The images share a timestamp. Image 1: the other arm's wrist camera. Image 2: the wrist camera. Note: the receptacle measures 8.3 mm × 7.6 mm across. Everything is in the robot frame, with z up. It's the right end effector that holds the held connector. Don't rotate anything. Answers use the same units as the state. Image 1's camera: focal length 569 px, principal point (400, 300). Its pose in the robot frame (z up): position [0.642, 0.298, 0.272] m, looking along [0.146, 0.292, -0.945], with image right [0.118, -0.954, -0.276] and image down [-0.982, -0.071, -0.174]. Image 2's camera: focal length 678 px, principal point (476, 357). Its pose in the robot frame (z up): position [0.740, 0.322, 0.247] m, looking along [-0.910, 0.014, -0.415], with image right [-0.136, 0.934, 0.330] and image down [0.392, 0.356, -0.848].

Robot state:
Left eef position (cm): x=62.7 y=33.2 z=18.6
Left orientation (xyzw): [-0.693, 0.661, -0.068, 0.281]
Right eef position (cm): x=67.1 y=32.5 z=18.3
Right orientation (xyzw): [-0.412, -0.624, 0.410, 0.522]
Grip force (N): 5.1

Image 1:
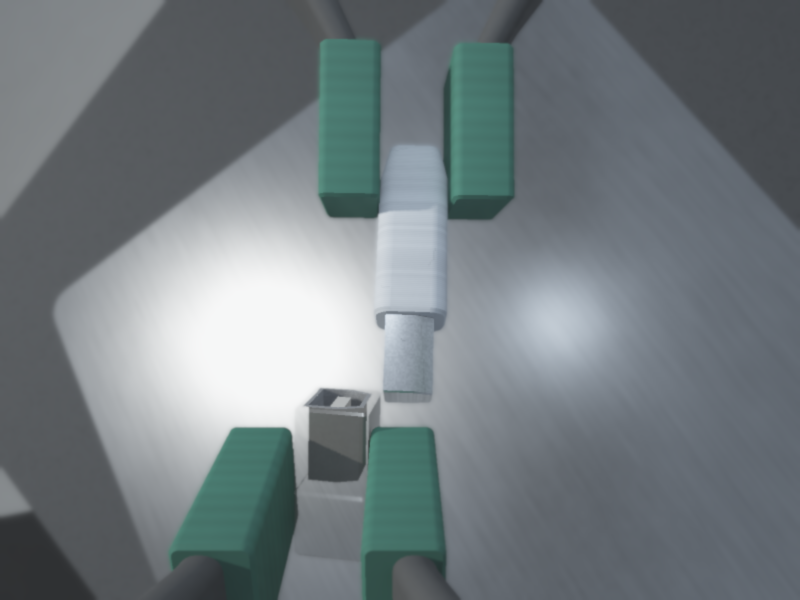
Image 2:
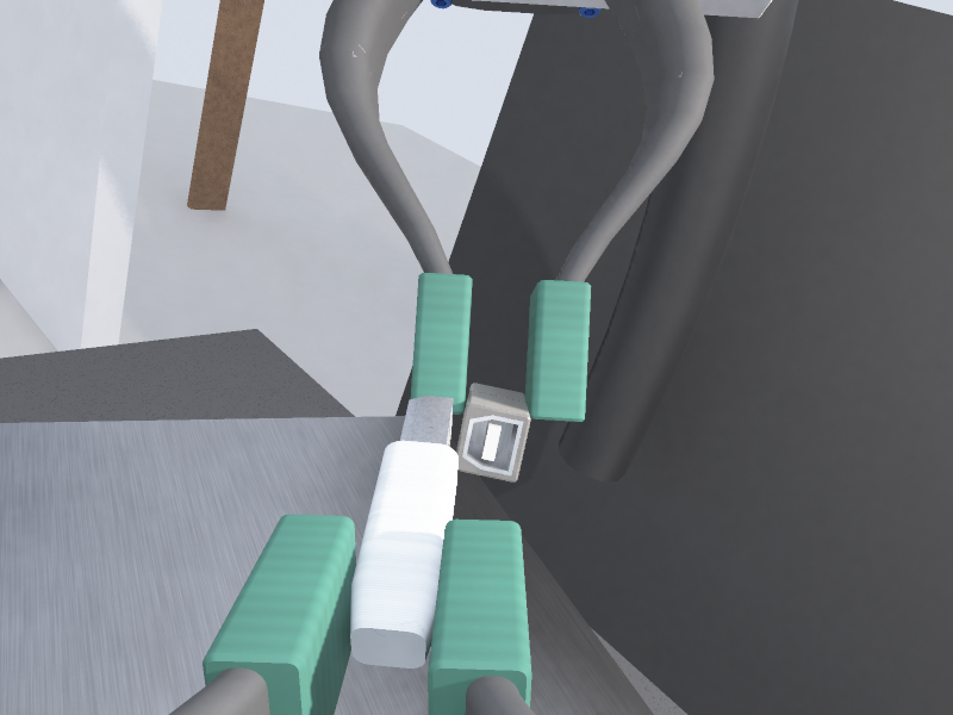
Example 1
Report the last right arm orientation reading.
[-0.412, -0.624, 0.410, 0.522]
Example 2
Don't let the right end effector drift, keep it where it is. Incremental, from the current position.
x=0.0 y=0.0 z=0.0
